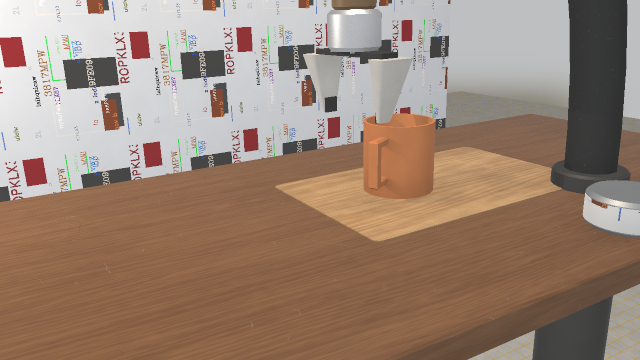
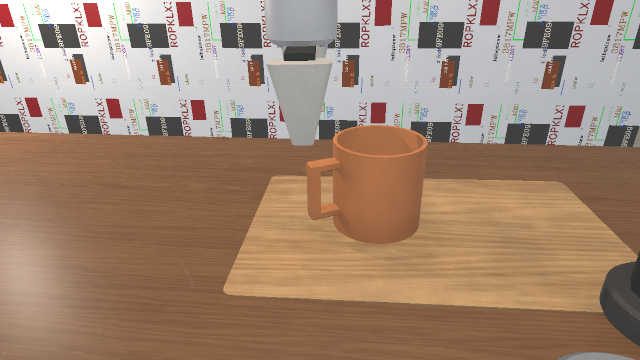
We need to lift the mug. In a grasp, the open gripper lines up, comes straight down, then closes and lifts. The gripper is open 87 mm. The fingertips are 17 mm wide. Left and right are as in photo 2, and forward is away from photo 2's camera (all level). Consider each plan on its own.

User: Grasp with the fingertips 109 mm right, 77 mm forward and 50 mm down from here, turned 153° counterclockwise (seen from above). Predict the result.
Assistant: A finger hits the mug on the way in.

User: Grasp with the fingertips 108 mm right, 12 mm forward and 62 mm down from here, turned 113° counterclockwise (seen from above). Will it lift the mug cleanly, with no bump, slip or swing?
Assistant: Yes.

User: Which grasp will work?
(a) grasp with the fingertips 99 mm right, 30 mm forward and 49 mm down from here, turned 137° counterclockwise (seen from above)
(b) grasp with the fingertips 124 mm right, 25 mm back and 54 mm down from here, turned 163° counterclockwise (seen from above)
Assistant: (a)

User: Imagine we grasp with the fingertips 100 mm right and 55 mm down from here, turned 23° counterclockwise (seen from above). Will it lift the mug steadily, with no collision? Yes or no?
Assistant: No

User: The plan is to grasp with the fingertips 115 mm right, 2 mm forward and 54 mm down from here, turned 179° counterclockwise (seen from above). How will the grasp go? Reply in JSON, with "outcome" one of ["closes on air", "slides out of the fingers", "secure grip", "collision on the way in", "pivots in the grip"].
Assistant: {"outcome": "slides out of the fingers"}

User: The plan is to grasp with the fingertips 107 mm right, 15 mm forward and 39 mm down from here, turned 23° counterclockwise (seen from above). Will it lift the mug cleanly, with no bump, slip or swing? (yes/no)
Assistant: no

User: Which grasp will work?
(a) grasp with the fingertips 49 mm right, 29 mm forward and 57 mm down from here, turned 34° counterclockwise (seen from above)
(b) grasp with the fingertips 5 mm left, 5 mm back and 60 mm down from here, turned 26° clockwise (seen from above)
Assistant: (a)
